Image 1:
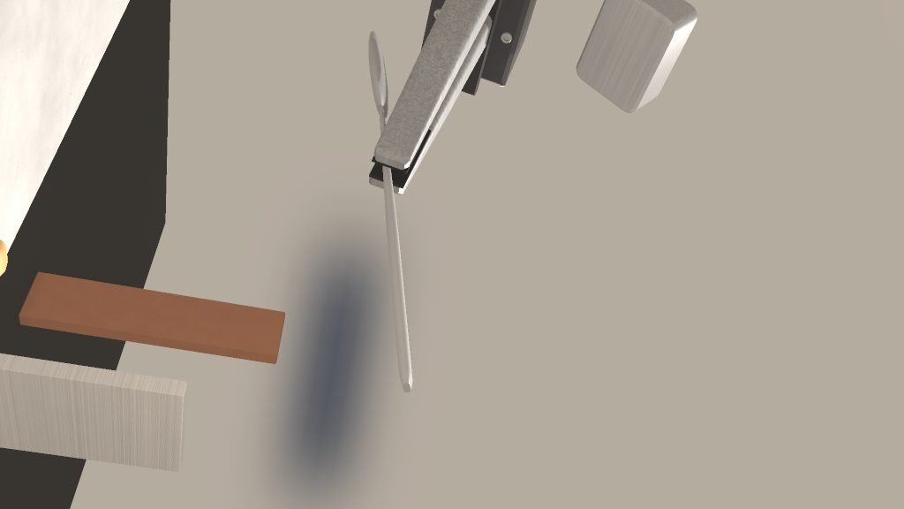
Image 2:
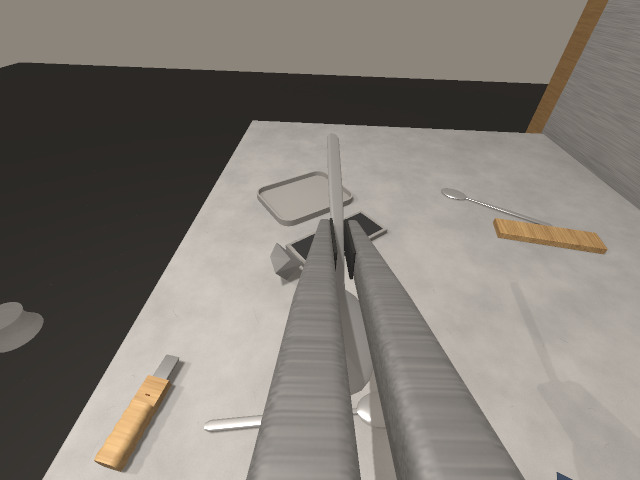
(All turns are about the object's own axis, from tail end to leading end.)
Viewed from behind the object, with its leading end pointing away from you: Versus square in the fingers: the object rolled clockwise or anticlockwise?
clockwise
